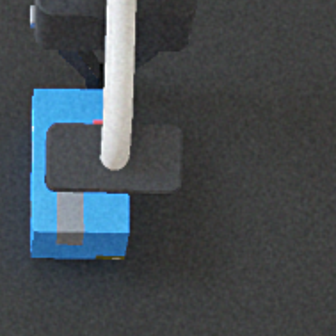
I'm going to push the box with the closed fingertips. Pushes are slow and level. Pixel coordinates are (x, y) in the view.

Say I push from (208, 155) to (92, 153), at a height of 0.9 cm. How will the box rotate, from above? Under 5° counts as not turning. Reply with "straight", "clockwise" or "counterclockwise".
counterclockwise
